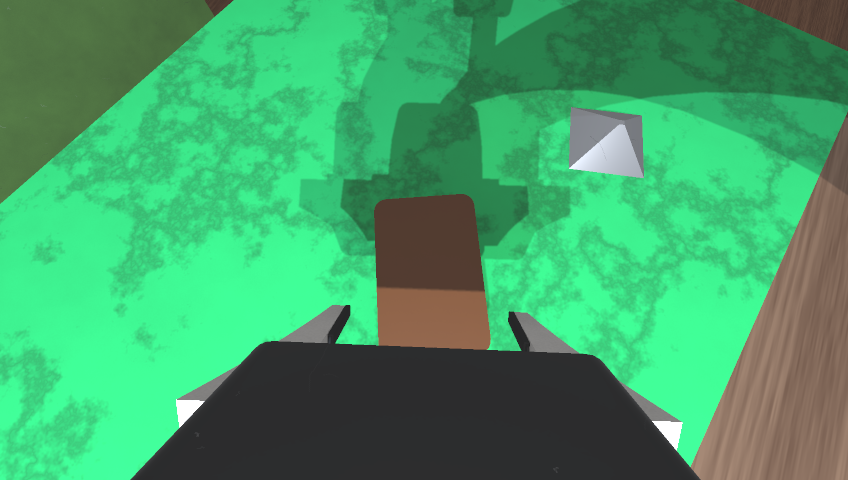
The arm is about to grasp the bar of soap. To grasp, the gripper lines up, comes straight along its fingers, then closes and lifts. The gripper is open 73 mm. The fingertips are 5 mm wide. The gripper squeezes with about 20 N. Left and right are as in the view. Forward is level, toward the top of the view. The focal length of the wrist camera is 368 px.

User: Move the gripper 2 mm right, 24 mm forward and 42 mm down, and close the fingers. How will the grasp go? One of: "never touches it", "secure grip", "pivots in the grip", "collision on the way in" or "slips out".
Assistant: secure grip

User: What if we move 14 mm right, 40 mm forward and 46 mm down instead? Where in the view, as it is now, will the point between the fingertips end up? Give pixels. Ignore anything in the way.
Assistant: [451, 256]

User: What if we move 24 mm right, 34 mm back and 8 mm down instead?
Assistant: [481, 391]

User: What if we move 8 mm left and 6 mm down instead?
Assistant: [412, 314]

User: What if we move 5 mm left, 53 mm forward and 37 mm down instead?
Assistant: [419, 230]

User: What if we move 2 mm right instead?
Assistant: [433, 313]

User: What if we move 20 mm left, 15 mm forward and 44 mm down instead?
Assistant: [394, 295]

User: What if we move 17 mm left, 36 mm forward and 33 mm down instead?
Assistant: [399, 256]
